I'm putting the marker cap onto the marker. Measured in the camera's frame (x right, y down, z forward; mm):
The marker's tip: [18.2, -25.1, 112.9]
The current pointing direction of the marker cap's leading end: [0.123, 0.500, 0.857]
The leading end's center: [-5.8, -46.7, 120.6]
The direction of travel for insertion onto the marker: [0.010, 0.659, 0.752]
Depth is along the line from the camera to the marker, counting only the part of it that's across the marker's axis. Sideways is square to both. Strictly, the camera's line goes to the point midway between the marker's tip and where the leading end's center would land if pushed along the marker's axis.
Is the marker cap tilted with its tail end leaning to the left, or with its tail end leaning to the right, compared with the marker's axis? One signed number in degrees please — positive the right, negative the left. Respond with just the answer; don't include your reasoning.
-6
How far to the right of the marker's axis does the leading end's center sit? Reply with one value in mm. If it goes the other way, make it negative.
-25.0
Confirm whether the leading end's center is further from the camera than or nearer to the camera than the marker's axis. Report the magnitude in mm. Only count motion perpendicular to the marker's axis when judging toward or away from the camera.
Further, 20.0 mm
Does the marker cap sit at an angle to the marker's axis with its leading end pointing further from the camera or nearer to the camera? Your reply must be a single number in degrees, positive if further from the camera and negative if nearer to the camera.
11
